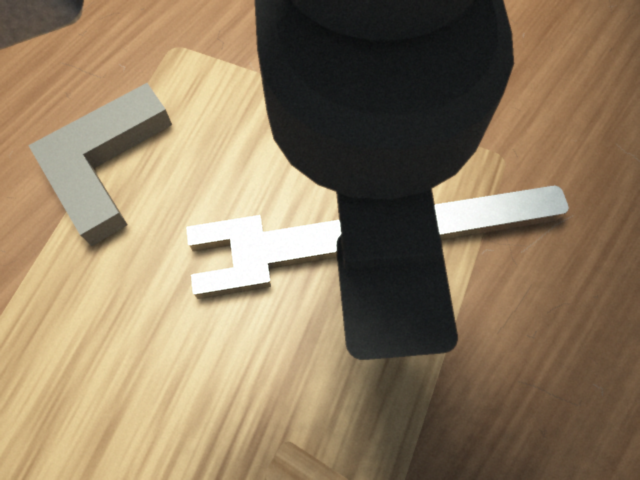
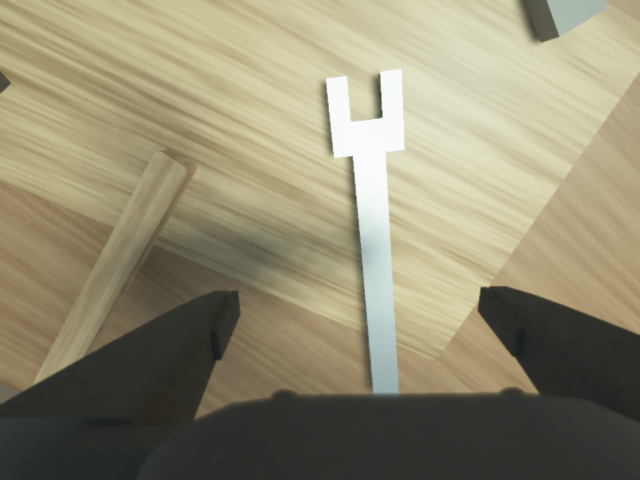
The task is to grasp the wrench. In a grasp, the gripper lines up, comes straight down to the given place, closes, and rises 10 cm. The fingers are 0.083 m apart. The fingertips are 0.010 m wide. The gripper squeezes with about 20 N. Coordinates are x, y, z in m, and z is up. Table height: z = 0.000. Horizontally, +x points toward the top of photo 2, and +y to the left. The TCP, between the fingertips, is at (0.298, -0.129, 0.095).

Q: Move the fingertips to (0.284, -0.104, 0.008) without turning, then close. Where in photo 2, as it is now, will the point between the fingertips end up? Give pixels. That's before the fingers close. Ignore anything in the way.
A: (302, 247)

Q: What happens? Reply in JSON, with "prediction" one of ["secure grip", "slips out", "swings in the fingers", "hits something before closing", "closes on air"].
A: {"prediction": "hits something before closing"}
